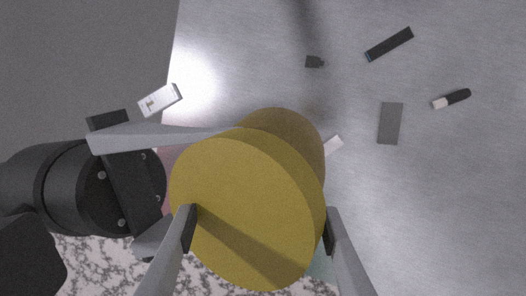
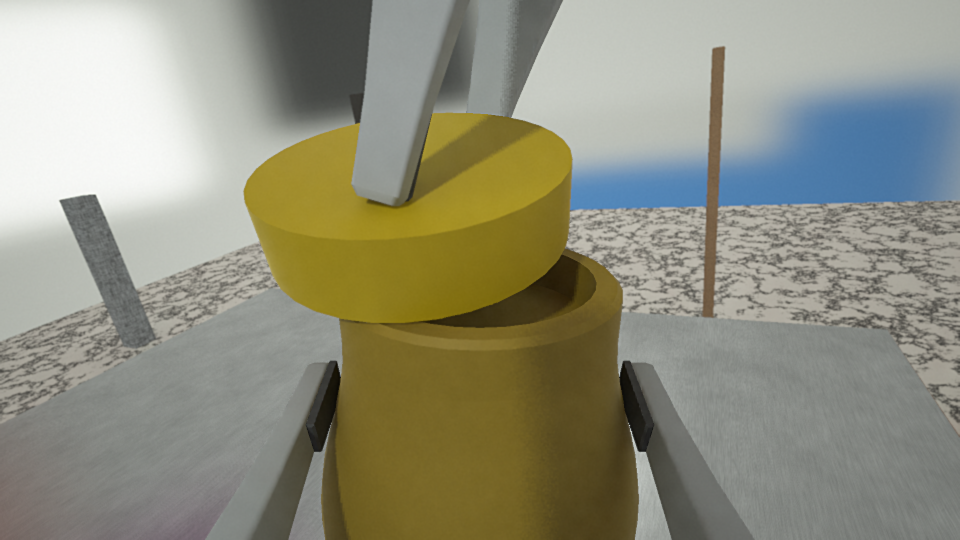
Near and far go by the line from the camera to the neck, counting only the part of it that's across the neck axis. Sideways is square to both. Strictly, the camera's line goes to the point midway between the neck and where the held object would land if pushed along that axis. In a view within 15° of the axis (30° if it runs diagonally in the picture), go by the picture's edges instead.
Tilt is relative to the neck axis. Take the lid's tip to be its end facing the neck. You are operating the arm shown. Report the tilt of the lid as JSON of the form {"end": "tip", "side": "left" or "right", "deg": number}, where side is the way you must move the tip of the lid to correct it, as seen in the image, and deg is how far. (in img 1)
{"end": "tip", "side": "left", "deg": 14}
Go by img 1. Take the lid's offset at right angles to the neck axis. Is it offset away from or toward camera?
Toward
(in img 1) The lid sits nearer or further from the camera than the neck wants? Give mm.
Nearer, 13 mm.
